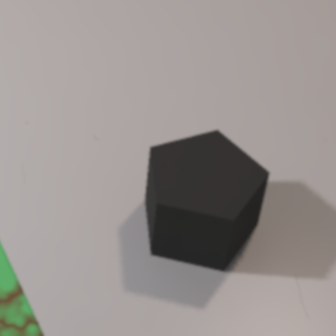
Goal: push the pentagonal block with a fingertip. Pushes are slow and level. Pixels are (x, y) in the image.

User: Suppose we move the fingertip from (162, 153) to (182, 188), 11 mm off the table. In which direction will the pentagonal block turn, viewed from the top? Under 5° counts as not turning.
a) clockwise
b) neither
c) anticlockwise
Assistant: b

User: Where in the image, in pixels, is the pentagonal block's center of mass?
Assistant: (201, 200)
